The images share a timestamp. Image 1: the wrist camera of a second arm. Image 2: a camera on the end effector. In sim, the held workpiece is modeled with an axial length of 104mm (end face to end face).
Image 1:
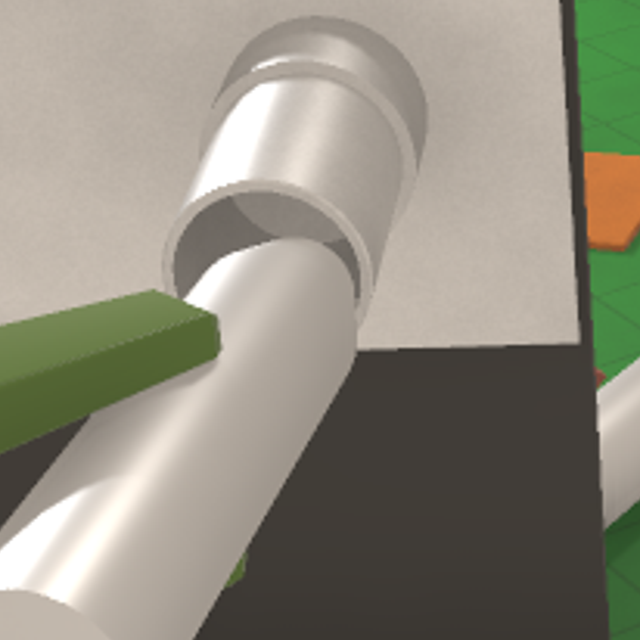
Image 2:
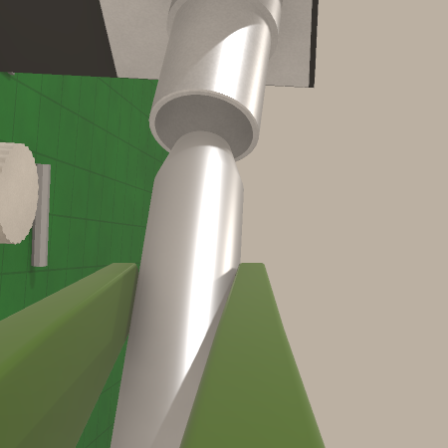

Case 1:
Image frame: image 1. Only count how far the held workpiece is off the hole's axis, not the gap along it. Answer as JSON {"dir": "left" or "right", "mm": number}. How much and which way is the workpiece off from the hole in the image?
{"dir": "right", "mm": 4.8}
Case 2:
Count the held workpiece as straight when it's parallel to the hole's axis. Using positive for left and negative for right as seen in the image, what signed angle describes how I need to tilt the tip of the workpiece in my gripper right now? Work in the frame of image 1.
7°
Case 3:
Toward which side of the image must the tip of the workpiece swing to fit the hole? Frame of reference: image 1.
Left
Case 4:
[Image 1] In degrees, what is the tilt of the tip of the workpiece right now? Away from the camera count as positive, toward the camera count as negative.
+2°
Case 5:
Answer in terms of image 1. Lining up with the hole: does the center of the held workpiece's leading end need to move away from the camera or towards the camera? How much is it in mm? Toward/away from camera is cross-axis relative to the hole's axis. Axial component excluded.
1.7 mm away
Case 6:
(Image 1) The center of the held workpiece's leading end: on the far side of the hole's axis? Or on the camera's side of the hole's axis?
Camera's side
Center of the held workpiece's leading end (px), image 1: (299, 290)
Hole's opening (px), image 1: (266, 278)
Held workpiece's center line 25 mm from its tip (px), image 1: (249, 363)
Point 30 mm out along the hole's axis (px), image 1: (230, 381)
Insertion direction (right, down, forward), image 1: [0.07, -0.49, 0.87]
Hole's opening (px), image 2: (203, 130)
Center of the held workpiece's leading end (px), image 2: (202, 152)
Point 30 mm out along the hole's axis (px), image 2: (186, 220)
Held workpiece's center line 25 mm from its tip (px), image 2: (195, 221)
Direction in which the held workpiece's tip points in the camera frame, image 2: [0.00, -0.73, 0.69]
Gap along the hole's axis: 3.6 mm
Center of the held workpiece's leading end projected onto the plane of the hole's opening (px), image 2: (204, 143)
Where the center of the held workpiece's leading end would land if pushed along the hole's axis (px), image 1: (303, 278)
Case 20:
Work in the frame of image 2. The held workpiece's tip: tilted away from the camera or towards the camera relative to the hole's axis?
Away
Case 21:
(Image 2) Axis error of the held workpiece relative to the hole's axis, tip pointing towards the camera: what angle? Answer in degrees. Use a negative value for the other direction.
-7
